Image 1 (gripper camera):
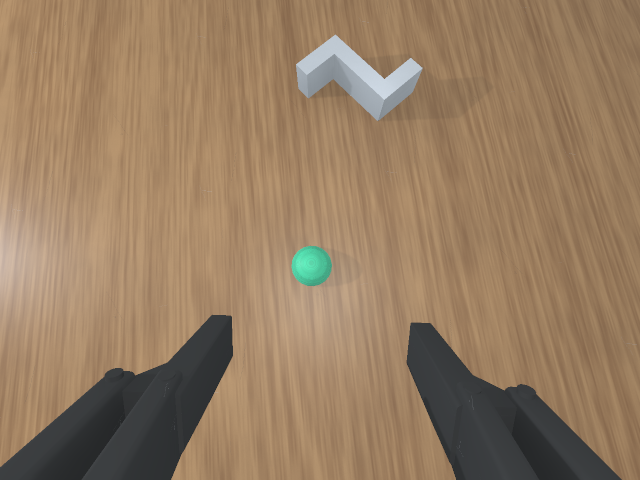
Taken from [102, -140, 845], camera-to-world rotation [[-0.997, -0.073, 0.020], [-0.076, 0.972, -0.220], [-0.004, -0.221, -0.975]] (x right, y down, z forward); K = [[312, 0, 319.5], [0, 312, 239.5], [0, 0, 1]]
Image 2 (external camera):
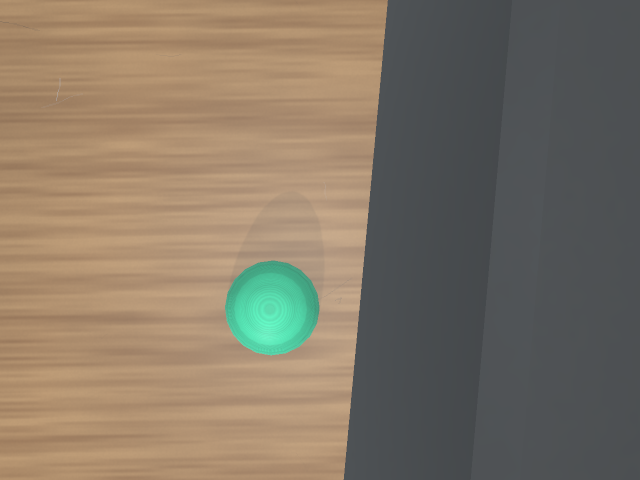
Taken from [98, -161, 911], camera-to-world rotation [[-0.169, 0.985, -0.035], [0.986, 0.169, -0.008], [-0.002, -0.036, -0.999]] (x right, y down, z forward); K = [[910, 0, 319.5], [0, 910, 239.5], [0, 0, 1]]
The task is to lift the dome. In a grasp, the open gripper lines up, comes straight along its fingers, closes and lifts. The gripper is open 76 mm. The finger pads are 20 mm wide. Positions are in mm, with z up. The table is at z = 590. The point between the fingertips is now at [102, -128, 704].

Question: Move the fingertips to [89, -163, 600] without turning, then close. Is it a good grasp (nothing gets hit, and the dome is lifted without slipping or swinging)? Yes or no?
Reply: No
